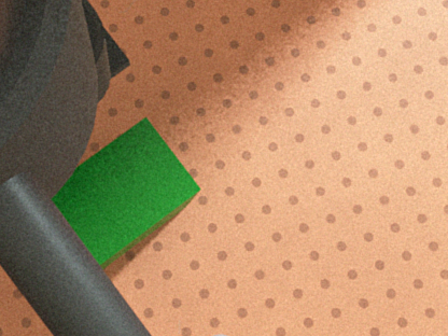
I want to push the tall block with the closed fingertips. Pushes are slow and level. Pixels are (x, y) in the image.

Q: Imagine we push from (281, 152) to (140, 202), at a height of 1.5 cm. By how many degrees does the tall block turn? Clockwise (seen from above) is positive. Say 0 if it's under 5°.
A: 0

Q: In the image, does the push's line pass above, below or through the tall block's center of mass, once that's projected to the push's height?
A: Through it

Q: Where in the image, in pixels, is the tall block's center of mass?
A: (117, 205)

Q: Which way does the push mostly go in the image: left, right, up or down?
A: left
